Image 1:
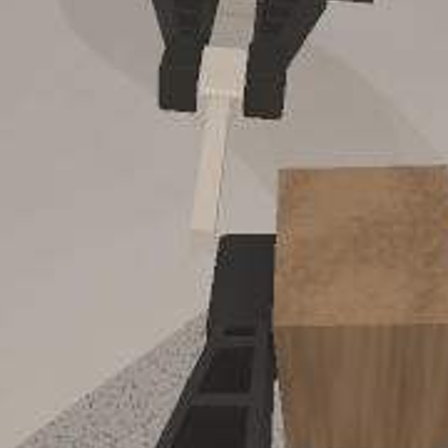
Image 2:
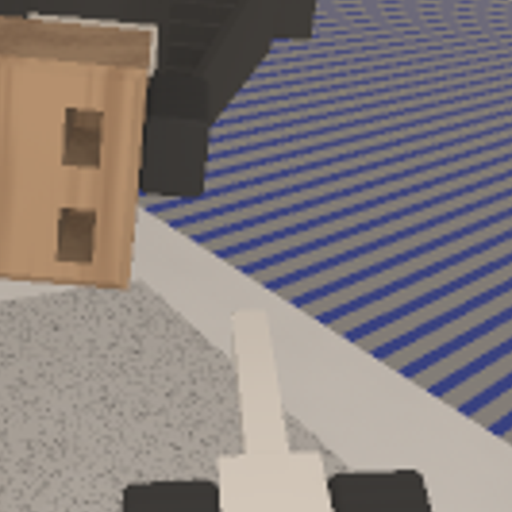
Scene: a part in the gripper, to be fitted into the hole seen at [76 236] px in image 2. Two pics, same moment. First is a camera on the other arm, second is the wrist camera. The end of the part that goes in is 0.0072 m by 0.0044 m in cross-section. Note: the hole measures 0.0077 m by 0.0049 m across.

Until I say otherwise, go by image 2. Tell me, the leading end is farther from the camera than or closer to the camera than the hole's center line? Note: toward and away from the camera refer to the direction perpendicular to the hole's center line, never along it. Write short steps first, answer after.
Image 2: leading end at x=249, y=335, hole at x=76, y=236
Image 1: leading end at x=201, y=242, hole at x=333, y=261
Let g be the gap along the axis, d the offset away from image 2's camera, and s the offset to the right in image 2
s ≈ 23.3 mm
In image 2 it looks 7.3 mm out along the axis: 0.35 g + 0.92 d - 0.19 s = 7.3
In image 1 it looks 3.9 mm out along the axis: 0.78 g - 0.62 d + 0.04 s = 3.9
Solving: g = 10.7 mm, d = 8.7 mm
Answer: Farther

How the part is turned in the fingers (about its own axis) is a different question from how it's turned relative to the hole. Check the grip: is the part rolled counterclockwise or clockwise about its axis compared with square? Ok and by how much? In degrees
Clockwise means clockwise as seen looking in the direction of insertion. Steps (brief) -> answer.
Across its leading end, its midline runs from x=232, y=336 to x=266, y=334
Square in the fingers, that would run from x=232, y=336 to x=266, y=334
So it's rolled about 0°
Answer: 0°
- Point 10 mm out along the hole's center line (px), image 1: x=331, y=215
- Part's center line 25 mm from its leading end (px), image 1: x=214, y=148
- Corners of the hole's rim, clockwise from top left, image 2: x=59, y=207, x=96, y=210, x=92, y=264, x=56, y=261
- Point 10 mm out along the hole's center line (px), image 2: x=69, y=263
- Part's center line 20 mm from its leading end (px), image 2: x=258, y=409
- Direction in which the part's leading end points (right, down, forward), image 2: [-0.01, -0.39, 0.92]
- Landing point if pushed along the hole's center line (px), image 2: x=245, y=302
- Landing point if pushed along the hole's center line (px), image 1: x=195, y=291

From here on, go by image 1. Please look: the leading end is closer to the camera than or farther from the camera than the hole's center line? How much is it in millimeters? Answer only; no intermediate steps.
9.9 mm farther

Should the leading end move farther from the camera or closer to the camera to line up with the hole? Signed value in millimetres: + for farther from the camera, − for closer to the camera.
-9.9

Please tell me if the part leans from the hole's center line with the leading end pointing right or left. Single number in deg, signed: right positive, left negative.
0
